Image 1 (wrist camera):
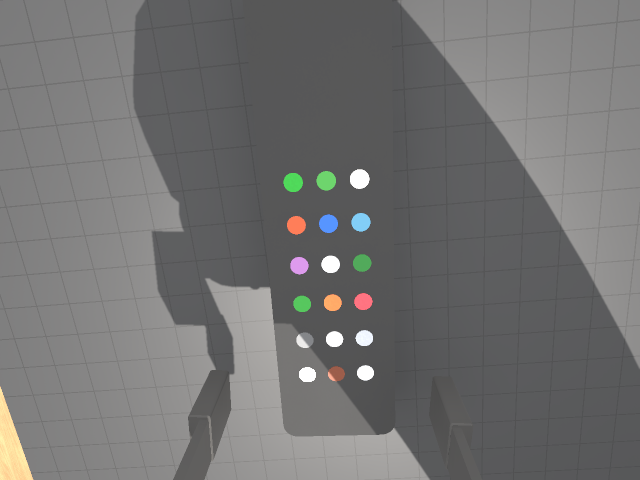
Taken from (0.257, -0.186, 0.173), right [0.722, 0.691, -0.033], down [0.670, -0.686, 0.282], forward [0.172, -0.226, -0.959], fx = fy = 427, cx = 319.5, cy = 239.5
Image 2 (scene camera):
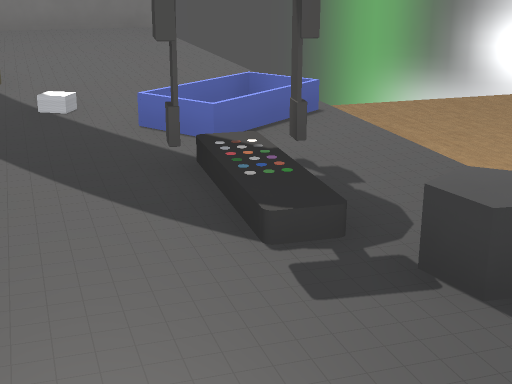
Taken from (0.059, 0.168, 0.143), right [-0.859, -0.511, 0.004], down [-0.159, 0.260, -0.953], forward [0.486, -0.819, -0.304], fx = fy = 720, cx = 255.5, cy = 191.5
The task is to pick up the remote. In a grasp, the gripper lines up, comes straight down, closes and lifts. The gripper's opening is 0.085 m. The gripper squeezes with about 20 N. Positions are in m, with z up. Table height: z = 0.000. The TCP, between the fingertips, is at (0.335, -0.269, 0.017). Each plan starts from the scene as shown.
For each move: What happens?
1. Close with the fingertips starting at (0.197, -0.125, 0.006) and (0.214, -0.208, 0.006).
A finger catches its edge, and pushes it aside.
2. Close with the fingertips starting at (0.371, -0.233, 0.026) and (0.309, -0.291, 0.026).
The fingers miss it, and close on air.
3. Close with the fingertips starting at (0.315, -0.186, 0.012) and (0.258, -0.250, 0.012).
It's held firmly, and lifts cleanly.
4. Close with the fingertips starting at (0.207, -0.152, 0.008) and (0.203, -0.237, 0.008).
It slips out as the fingers close.
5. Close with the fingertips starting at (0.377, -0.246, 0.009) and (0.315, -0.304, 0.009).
It's held firmly, and lifts cleanly.
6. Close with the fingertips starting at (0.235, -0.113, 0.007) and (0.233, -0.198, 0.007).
A finger hits the remote on the way in.
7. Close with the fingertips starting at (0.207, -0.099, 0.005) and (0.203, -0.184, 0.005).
A finger catches its edge, and pushes it aside.
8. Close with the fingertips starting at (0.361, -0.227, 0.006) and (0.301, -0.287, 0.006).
It's held firmly, and lifts cleanly.
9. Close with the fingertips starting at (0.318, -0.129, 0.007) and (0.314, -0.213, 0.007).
A finger hits the remote on the way in.
